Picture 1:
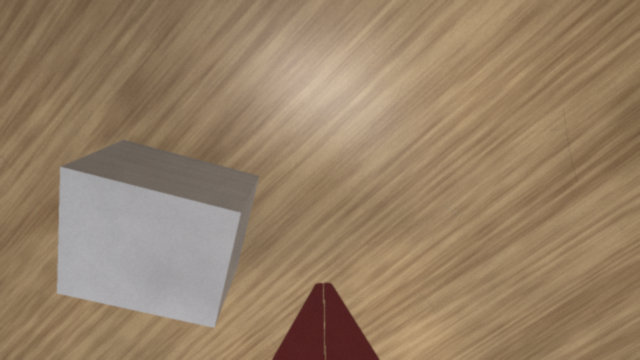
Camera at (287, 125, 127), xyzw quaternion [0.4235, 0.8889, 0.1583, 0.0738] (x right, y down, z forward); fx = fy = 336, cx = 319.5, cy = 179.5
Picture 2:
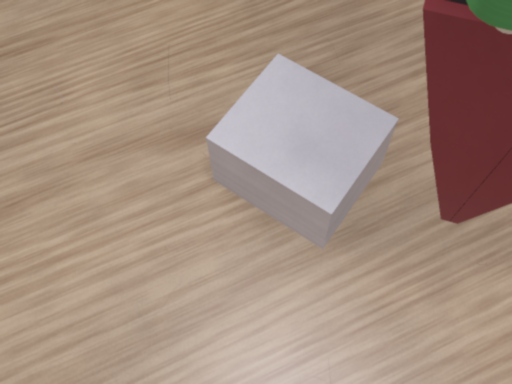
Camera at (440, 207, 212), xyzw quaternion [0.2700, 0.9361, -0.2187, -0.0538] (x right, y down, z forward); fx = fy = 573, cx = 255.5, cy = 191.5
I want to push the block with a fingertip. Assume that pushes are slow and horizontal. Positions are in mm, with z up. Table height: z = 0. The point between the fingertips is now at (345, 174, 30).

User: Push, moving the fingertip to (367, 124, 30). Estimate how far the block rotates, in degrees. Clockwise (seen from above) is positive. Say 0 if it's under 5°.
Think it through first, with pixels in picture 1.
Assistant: The push goes from (323, 286) to (166, 252).
In picture 1, it goes mostly left.
The center of mass is at (167, 229). Projected to the push's height, it's at (151, 247).
The push's line passes through the center of mass.
Pushing left, through the center of mass, slides it with almost no turn.
Answer: 0

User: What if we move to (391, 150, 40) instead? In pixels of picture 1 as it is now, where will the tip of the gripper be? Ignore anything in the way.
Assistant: (183, 356)

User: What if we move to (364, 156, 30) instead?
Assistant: (251, 296)

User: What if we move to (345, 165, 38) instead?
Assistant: (303, 290)
